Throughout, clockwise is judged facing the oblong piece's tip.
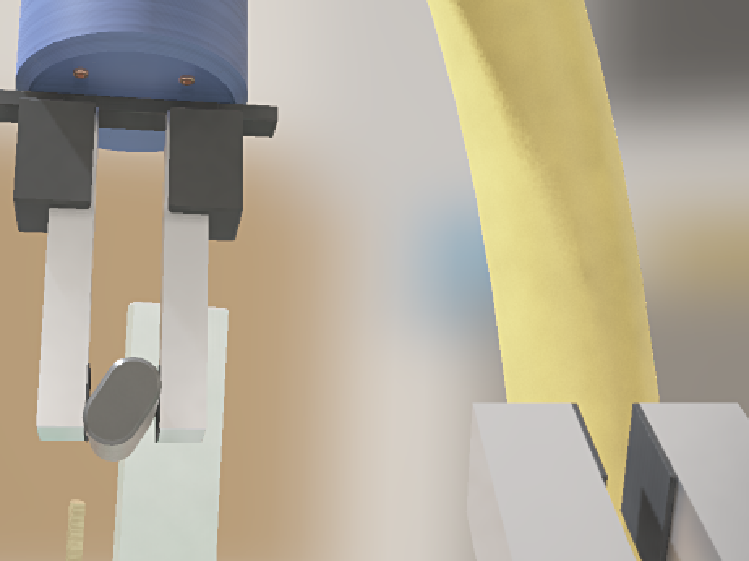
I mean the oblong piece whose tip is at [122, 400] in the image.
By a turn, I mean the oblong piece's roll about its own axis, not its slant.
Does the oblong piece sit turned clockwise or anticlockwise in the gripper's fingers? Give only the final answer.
Clockwise
